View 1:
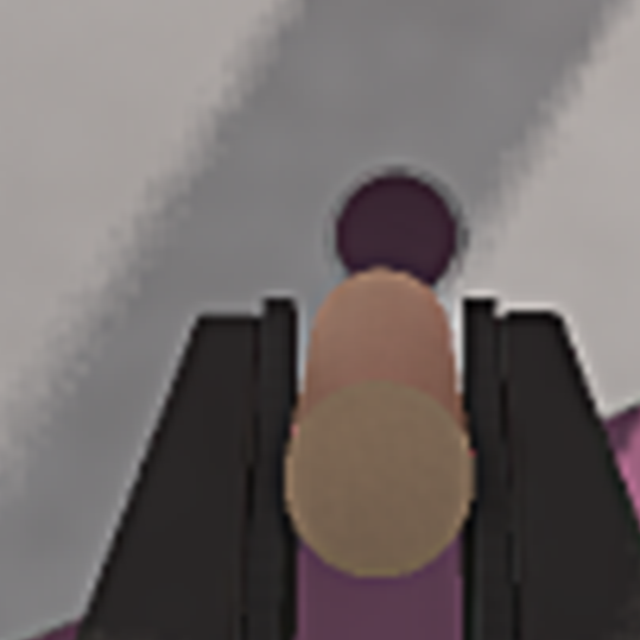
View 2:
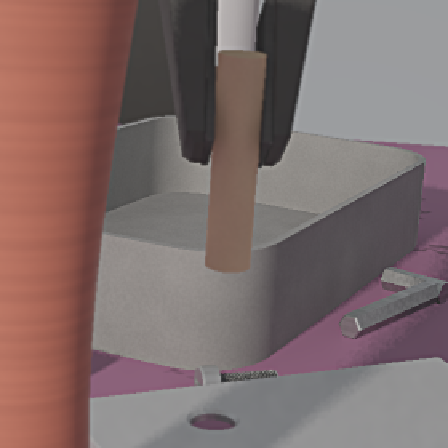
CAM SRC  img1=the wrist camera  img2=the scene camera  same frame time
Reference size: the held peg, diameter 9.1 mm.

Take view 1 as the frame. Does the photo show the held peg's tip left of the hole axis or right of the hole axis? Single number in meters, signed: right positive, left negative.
-0.0011
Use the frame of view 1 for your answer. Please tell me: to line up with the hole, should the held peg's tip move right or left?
Right
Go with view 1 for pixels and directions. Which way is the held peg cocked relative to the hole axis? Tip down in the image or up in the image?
Down
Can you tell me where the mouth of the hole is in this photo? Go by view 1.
(396, 239)
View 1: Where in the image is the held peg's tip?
(381, 343)
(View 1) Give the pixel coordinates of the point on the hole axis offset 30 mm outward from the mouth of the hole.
(398, 307)
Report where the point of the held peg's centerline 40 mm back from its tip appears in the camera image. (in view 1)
(378, 467)
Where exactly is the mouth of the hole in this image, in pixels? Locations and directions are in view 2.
(213, 419)
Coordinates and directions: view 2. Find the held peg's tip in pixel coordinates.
(227, 265)
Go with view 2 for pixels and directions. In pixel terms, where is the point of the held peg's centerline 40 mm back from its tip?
(241, 67)
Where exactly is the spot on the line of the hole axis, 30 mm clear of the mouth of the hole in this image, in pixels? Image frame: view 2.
(221, 281)
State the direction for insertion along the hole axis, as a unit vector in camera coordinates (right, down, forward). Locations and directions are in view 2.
[-0.09, 0.95, 0.29]
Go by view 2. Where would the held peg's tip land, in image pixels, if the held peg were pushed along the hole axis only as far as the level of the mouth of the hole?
(217, 416)
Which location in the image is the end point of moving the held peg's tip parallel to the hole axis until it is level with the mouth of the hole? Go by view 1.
(381, 262)
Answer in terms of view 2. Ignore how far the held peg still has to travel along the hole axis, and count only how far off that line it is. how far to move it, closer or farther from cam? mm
closer, 1.8 mm
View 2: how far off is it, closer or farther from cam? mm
farther, 1.8 mm
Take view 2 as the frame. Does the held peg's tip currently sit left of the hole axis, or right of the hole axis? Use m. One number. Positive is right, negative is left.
+0.0009
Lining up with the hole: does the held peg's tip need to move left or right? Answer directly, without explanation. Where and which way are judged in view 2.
Left
